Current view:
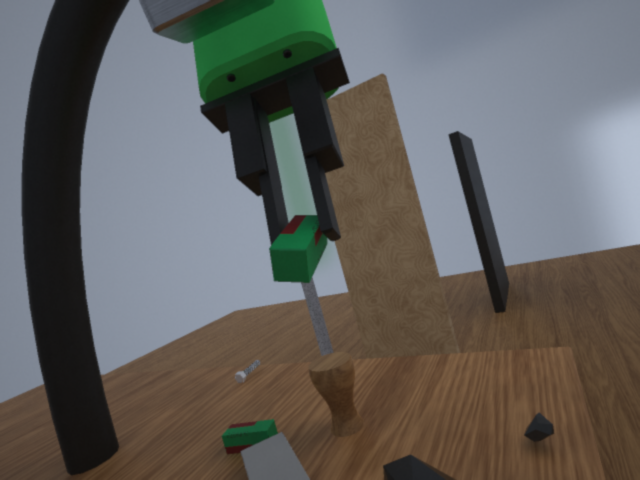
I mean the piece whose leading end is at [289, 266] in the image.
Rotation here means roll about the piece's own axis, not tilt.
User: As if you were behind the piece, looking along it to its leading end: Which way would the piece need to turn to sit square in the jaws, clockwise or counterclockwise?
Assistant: Clockwise

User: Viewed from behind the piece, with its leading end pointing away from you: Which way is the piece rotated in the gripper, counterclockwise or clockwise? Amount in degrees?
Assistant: Counterclockwise, 16 deg

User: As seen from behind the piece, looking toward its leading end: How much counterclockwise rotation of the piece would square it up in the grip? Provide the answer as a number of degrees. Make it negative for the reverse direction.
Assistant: -16

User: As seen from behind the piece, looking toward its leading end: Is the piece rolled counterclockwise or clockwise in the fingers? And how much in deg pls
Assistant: Counterclockwise, 16 deg
